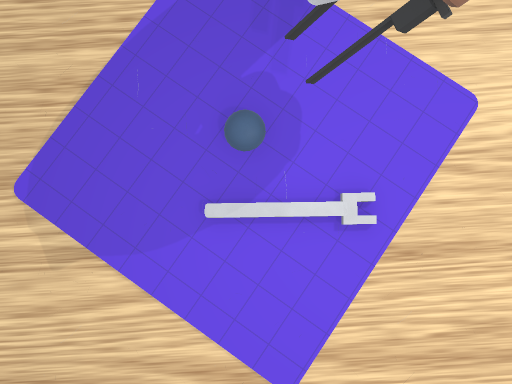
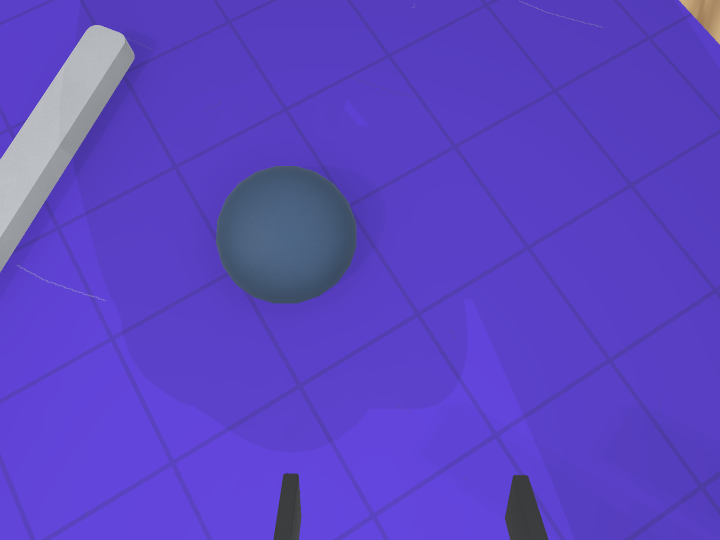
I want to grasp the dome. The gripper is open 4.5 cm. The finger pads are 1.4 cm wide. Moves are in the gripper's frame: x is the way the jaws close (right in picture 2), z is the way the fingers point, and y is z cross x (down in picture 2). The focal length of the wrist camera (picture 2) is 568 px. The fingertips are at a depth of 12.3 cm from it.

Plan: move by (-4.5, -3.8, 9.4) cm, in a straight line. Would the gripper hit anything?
Yes
